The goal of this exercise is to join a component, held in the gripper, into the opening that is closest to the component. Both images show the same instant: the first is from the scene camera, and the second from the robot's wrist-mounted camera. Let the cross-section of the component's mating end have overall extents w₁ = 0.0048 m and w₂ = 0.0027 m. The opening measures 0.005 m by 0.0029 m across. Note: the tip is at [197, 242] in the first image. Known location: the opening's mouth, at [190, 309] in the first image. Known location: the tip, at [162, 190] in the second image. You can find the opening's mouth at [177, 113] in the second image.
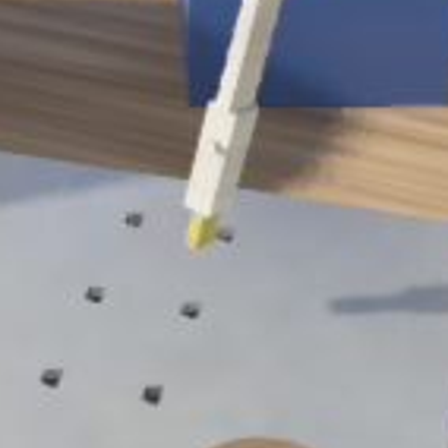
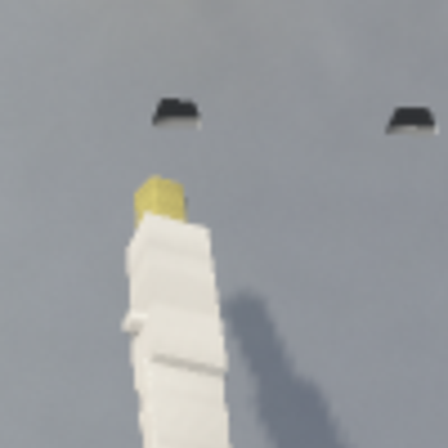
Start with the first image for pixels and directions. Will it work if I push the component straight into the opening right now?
No. Tilt the component's back end 12 deg left and 5 deg to the near side, pivoting on its tip. Roll it 22 deg counterclockwise, as seen from its back end. Move the component 0.8 mm left and 0.6 mm to the far side. Then push it straight in.
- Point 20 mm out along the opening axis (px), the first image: [193, 201]
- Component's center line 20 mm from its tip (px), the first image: [228, 127]
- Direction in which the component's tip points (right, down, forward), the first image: [-0.25, 0.85, 0.47]
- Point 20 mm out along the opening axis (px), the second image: [161, 222]
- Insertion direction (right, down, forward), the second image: [0.07, -0.68, 0.73]
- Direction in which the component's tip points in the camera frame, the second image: [-0.06, -0.81, 0.59]
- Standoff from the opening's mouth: 13.0 mm
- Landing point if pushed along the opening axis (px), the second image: [172, 122]
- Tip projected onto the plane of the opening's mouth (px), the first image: [195, 311]
